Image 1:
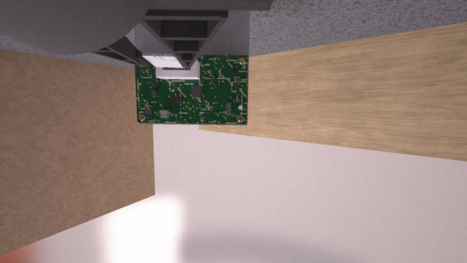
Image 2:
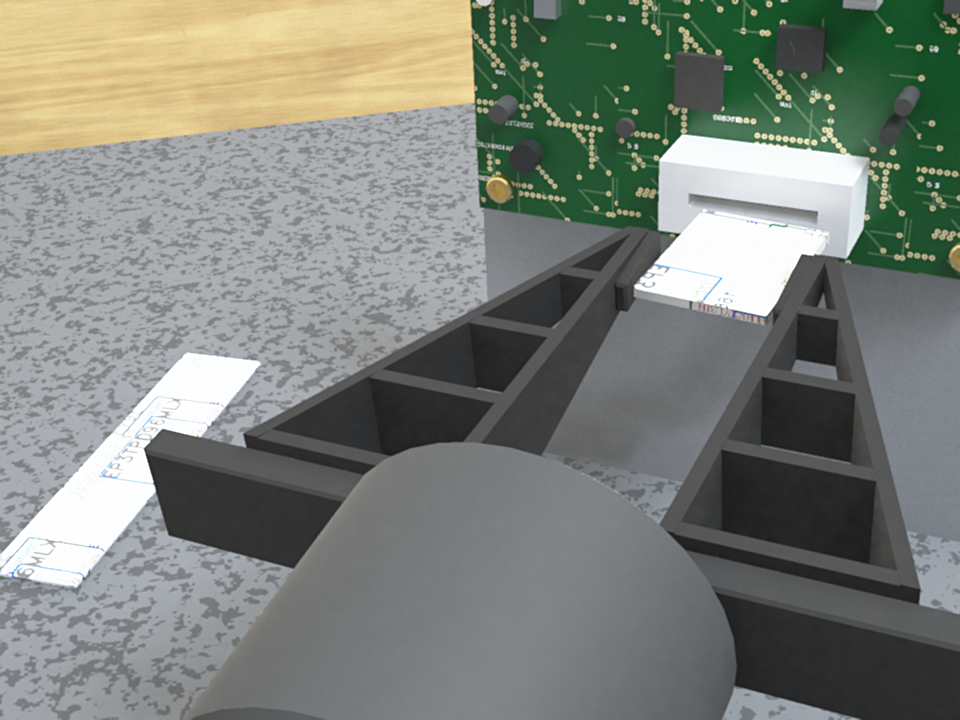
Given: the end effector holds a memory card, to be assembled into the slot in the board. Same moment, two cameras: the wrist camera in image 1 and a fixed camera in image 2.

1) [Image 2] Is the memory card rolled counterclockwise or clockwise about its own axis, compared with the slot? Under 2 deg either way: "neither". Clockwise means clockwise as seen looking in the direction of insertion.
neither
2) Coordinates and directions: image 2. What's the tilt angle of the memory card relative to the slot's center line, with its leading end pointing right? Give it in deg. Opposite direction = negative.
4
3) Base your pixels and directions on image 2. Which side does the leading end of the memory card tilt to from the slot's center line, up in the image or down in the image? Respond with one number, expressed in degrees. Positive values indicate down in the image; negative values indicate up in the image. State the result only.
-3
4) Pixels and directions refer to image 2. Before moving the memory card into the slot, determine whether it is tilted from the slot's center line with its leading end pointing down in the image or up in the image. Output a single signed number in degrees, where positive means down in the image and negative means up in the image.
-3
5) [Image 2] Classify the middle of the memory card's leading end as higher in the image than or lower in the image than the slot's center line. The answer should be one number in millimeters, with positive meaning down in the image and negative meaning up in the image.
0.8
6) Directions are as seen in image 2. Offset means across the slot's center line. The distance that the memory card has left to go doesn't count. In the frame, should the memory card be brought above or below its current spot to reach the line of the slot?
Above
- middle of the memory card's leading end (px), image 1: (170, 66)
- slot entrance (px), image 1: (176, 68)
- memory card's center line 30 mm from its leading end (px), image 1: (160, 55)
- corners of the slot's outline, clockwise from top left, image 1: (162, 66), (190, 67), (190, 70), (162, 69)
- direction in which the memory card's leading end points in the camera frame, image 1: [-0.07, -0.07, 0.99]
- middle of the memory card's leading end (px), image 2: (765, 225)
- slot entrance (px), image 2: (751, 208)
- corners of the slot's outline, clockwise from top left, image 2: (688, 193), (818, 211), (817, 225), (688, 206)
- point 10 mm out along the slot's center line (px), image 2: (736, 230)
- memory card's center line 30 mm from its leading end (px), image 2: (702, 300)
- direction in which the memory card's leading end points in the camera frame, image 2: [0.49, -0.49, 0.72]
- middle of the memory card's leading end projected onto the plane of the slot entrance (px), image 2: (771, 216)
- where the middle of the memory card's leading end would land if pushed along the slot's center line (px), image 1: (172, 67)
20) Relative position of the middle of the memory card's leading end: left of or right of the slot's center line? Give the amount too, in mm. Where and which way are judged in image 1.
left, 3.8 mm
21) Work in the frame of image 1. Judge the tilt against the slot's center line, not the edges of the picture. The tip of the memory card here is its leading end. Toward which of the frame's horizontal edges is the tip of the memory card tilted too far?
Toward the bottom edge
